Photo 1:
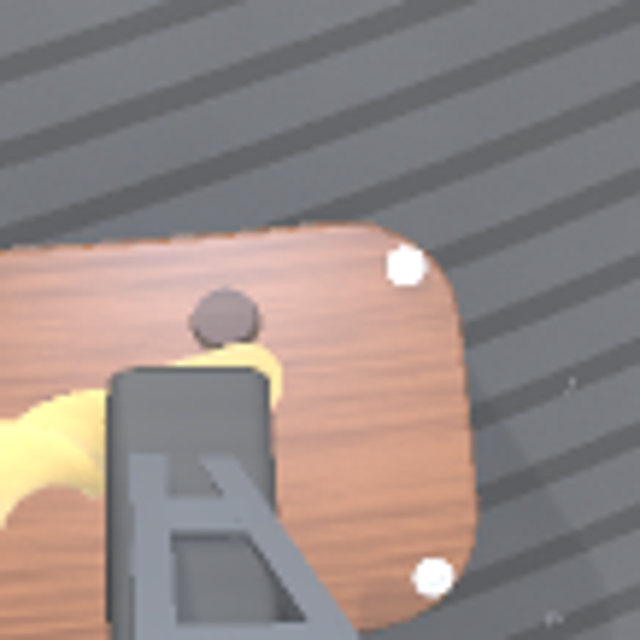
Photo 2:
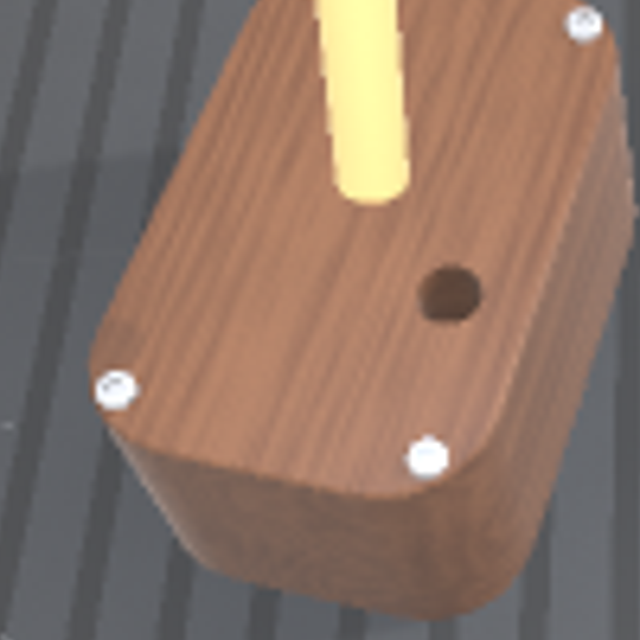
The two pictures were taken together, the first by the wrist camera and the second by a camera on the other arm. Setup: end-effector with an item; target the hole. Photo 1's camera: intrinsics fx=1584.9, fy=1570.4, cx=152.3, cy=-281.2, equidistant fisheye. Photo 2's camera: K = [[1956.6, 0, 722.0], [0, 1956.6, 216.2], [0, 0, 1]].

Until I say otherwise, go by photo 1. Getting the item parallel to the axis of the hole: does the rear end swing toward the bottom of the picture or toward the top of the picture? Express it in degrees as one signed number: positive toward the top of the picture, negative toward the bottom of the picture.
0
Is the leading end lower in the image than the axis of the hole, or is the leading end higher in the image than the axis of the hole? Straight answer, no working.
Lower
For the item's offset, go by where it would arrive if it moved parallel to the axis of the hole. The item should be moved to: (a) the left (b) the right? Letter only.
a
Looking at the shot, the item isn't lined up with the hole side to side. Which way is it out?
Right
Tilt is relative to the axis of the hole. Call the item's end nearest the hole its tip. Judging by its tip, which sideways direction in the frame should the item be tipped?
Left
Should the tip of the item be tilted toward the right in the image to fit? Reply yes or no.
no
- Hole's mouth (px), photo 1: [225, 322]
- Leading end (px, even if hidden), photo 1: [246, 379]
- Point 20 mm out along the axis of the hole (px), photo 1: [228, 335]
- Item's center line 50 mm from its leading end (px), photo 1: [59, 454]
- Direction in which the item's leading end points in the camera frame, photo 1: [0.29, 0.30, 0.91]
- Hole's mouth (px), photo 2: [449, 295]
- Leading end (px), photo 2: [373, 183]
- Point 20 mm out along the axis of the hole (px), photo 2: [421, 194]
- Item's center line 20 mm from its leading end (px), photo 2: [358, 23]
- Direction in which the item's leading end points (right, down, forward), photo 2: [-0.05, 0.73, 0.68]
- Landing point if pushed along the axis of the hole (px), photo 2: [409, 297]
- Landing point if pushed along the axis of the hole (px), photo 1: [241, 359]
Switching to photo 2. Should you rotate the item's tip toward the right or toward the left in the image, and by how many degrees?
Toward the right, 9°
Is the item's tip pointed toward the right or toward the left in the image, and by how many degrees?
Toward the left, 9°
